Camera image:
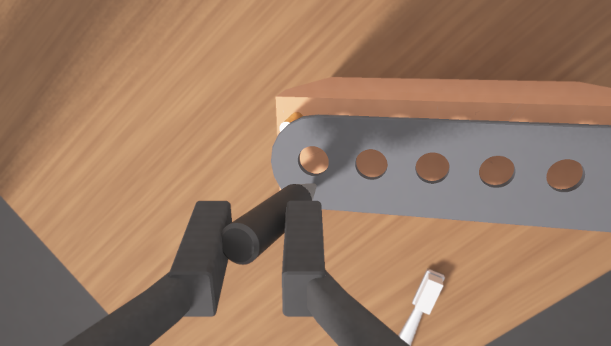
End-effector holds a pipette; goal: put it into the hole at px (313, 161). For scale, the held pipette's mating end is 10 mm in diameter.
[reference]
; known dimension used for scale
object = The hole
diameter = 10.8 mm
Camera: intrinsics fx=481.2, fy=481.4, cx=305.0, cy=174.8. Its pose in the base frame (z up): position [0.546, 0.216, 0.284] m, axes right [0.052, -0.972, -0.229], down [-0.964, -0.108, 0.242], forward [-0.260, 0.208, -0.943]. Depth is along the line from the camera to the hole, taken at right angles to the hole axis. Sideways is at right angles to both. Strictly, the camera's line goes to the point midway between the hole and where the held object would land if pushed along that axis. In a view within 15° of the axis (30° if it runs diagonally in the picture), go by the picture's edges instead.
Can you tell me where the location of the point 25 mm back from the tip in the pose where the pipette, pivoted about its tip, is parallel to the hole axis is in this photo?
(296, 217)

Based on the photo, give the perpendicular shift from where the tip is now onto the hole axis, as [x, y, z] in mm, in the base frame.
[8.9, 0.6, 1.0]

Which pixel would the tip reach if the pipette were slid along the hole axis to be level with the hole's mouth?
(314, 185)

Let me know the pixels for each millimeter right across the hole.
2.9

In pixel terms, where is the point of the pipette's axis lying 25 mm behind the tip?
(288, 206)

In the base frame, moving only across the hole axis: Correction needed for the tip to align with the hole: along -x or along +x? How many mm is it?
8.9 mm +x

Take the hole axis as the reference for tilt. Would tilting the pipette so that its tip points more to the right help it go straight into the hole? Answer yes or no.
no

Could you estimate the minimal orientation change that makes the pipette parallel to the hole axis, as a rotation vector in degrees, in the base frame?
[6, -7, 1]

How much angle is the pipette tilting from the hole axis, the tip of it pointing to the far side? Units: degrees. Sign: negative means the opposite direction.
4

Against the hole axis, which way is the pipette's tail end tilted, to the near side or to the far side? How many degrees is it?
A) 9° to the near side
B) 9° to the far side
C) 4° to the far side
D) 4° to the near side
D

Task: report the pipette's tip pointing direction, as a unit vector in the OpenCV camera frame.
[0.33, -0.22, 0.92]

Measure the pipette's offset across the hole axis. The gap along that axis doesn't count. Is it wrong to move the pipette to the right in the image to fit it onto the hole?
Yes

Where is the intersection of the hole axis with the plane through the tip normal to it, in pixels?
(313, 161)

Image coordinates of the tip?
(314, 186)

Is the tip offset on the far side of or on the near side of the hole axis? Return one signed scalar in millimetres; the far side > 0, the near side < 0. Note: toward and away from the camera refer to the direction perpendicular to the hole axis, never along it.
7.7

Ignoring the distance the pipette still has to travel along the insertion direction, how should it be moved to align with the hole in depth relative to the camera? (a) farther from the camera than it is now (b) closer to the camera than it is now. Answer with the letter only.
b

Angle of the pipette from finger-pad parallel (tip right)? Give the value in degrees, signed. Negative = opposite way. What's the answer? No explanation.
19

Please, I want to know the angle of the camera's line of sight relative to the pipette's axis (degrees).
23

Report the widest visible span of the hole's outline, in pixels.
31

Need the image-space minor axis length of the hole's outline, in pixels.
29
